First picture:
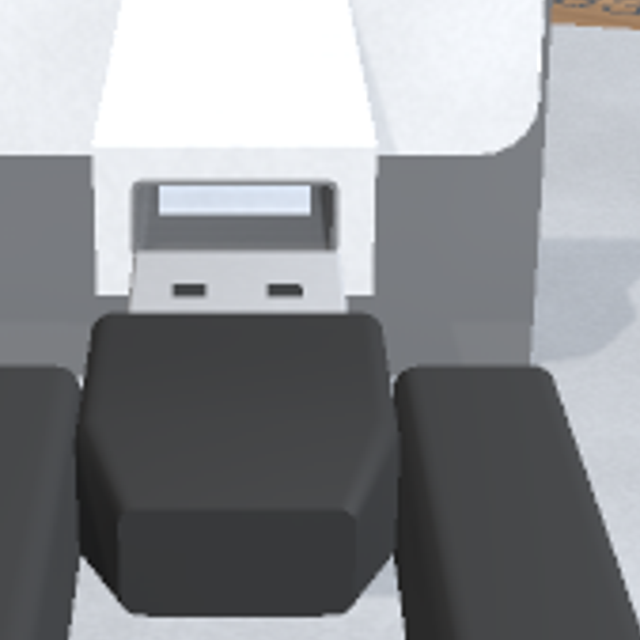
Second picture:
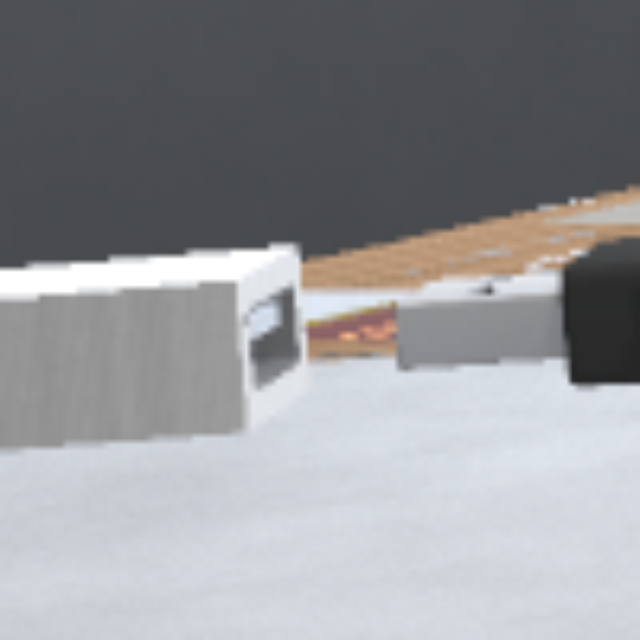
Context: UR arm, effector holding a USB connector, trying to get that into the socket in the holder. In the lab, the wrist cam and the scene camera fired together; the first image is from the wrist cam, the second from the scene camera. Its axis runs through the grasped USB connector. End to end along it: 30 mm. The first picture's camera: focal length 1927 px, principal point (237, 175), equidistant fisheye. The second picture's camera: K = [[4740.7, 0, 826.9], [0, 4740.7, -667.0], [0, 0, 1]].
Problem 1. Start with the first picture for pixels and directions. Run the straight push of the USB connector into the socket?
Yes. It's lined up and straight, so slide it straight in.
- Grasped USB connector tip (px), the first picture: (237, 284)
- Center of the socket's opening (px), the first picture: (234, 221)
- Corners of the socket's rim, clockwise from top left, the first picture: (136, 185), (333, 185), (331, 256), (137, 256)
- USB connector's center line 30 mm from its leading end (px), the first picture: (237, 562)
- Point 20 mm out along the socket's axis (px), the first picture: (234, 362)
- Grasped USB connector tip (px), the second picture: (413, 324)
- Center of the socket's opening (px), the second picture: (273, 336)
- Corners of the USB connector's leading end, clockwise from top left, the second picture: (391, 304), (428, 280), (434, 344), (396, 371)
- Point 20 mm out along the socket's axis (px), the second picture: (555, 314)
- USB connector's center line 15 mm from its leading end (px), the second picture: (625, 309)
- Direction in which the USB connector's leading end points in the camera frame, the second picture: [-0.99, 0.10, 0.12]
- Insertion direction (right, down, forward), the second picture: [-0.99, 0.10, 0.12]
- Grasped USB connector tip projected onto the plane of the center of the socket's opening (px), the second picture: (274, 335)
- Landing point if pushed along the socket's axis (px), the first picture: (237, 220)
